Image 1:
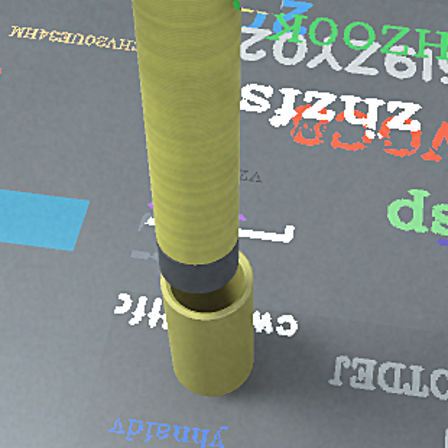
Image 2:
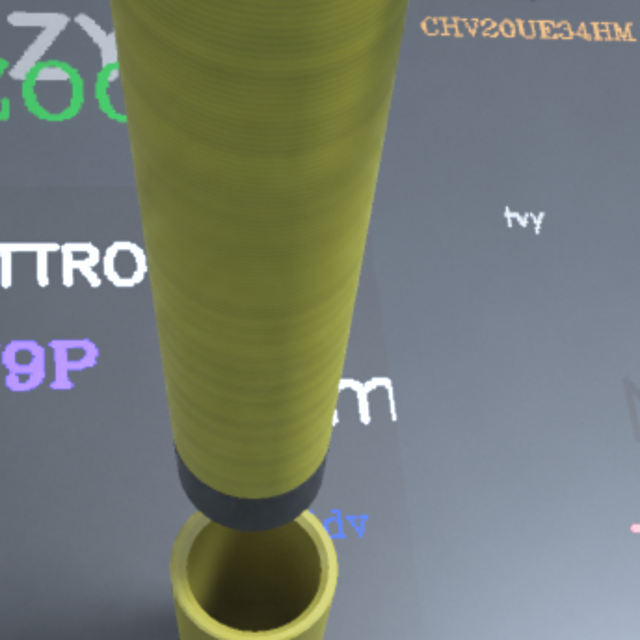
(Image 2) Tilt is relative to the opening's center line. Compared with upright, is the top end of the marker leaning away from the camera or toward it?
toward
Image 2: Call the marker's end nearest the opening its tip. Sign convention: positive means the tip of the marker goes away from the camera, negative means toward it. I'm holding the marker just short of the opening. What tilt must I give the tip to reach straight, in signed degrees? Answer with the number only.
-3
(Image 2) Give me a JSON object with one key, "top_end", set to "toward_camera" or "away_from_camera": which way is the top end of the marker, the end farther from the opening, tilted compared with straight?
{"top_end": "toward_camera"}
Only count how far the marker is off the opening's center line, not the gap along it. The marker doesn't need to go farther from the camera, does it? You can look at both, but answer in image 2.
No, it doesn't.
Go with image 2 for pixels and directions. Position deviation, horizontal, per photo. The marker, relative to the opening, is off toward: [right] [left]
Left
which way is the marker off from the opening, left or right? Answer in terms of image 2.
left
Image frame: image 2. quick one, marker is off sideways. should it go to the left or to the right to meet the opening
to the right
